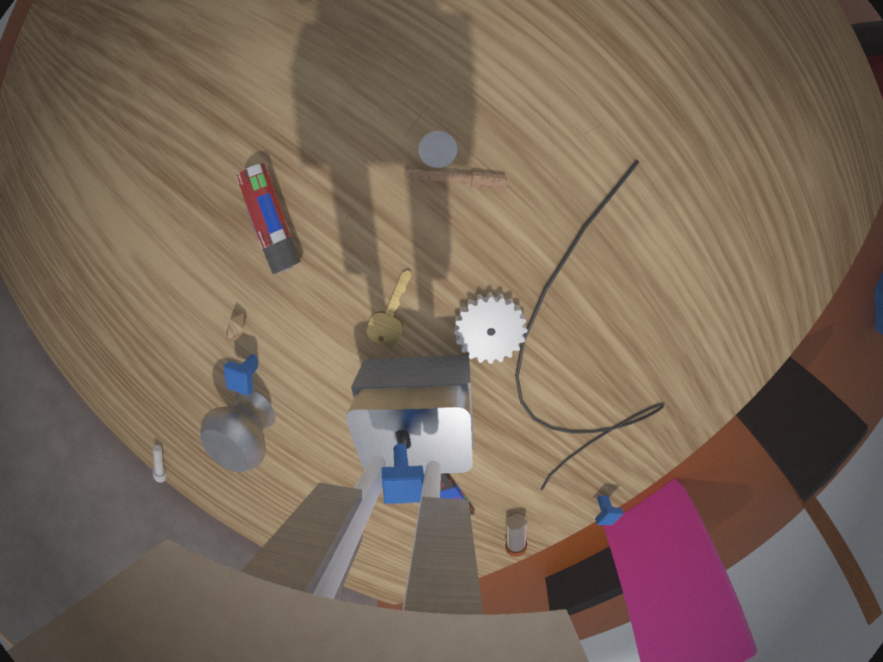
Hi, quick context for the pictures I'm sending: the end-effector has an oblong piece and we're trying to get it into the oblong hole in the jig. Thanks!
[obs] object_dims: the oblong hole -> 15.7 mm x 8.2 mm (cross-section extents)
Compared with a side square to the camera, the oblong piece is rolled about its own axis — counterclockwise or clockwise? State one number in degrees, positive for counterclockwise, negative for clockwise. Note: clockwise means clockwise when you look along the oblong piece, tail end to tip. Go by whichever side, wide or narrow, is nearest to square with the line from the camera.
-3
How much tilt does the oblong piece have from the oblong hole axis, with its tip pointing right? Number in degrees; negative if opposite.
-11
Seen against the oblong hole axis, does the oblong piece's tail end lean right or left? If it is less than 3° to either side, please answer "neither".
Right
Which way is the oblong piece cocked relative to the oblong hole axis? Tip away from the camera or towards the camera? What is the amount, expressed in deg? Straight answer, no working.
Away, 4°
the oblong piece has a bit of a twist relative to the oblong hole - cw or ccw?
cw
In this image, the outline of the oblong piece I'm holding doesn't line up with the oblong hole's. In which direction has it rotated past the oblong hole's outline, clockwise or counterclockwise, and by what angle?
Clockwise, 9°.
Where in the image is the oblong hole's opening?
(403, 439)
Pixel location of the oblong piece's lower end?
(399, 451)
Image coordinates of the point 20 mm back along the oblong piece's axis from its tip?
(402, 477)
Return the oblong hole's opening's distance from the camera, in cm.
20.7 cm
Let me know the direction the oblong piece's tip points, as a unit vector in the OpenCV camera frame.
[-0.15, -0.40, 0.90]
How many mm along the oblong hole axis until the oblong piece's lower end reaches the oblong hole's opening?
10.0 mm
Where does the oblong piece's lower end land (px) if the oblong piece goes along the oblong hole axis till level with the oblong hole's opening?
(402, 440)
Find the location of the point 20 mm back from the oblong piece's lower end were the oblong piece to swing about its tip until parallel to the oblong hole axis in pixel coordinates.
(394, 477)
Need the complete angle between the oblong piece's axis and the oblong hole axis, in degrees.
12°
